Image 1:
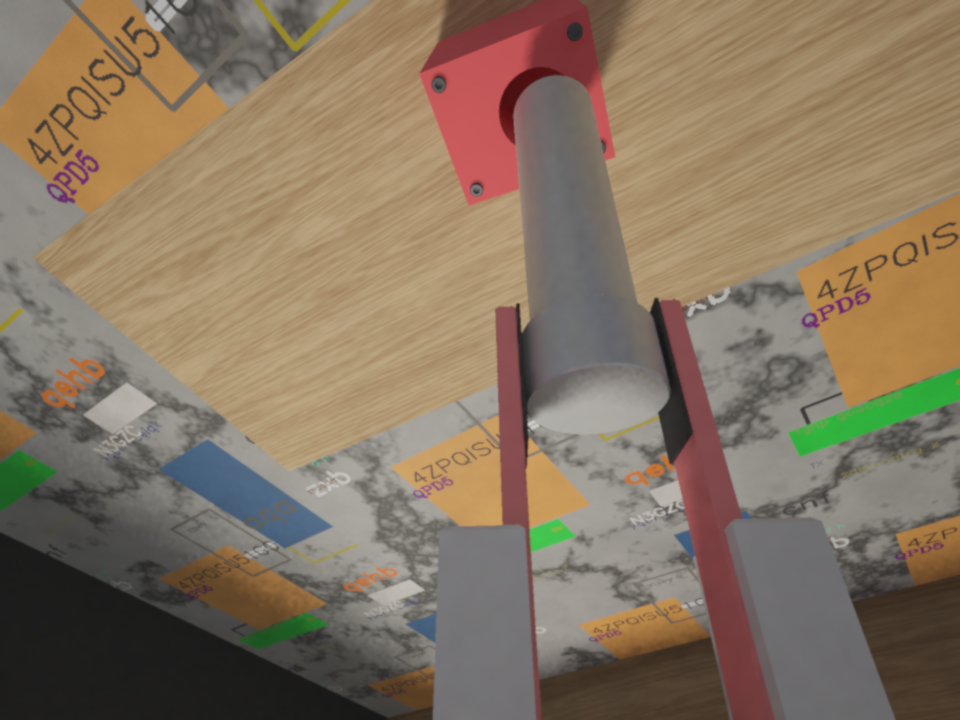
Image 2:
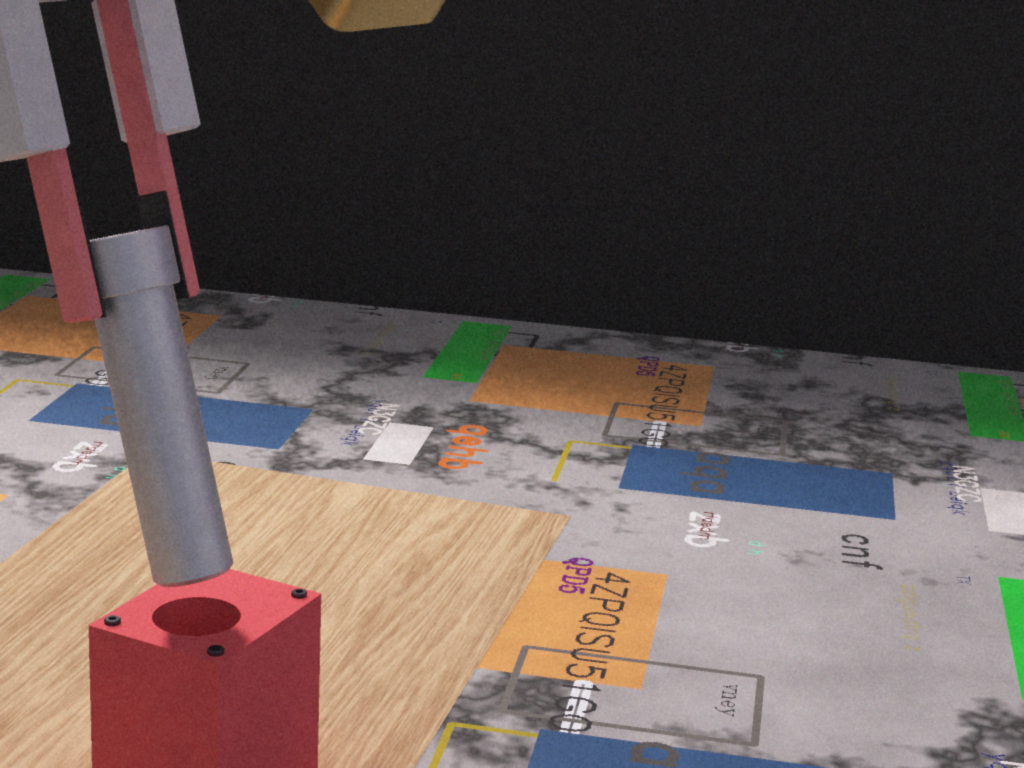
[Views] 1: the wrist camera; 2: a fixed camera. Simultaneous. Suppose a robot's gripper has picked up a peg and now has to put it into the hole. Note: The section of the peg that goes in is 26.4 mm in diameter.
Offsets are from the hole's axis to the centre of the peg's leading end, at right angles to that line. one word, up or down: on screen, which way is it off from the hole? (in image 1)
up
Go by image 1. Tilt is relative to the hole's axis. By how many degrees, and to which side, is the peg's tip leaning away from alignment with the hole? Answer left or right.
1.9 degrees, left
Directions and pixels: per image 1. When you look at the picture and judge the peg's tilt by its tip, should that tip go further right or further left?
The tip should go further right.
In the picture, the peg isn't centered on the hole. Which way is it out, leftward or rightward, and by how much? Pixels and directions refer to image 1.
Rightward, 3 mm
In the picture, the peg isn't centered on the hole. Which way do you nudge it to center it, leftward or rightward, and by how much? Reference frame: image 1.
Leftward, 3 mm
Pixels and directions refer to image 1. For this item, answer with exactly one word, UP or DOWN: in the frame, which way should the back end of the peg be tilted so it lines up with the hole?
UP
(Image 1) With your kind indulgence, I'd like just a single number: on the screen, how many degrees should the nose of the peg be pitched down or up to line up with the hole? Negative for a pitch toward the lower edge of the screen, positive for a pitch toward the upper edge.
-17.9°
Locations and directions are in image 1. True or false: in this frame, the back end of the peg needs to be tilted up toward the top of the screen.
True
